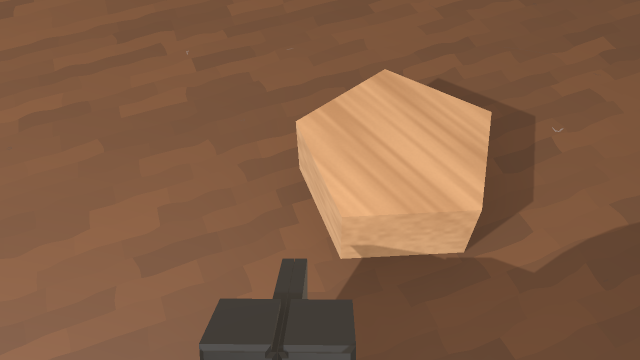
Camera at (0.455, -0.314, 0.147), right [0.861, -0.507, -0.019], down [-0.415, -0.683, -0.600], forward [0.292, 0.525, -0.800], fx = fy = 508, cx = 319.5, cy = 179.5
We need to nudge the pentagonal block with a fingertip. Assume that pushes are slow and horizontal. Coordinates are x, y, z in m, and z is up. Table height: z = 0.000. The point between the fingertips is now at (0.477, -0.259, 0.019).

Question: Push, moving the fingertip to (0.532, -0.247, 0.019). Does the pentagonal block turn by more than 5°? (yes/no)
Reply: yes
